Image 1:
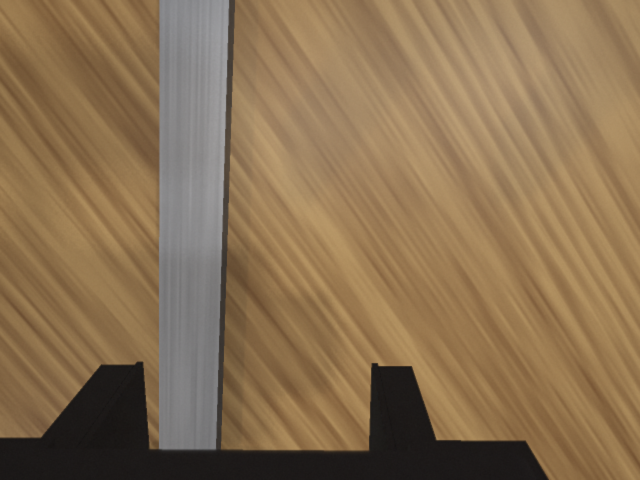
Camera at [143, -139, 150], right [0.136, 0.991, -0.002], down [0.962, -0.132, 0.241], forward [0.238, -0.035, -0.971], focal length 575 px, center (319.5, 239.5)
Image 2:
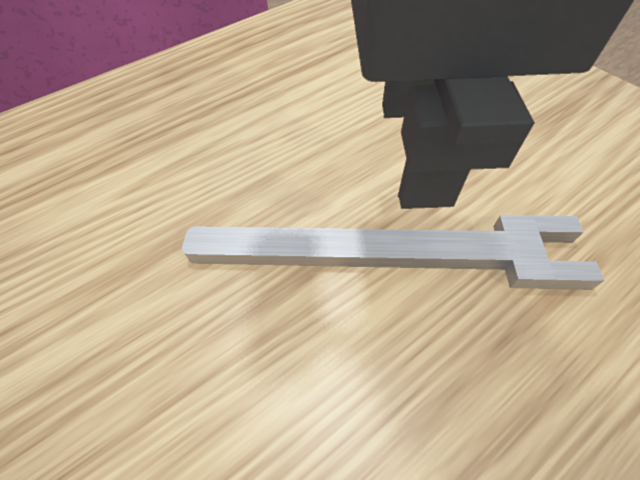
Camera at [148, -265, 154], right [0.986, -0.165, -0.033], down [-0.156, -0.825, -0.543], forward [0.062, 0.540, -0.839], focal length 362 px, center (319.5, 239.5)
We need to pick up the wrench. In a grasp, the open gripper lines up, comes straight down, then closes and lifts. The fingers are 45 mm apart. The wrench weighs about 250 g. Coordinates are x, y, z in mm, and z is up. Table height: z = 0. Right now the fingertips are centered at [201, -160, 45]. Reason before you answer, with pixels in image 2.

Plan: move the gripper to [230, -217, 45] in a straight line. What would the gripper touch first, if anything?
Path of the gripper's tip: [413, 153] to [547, 258]
Height above the table: 45 mm to 45 mm
Nothing is in the way.
Answer: Nothing
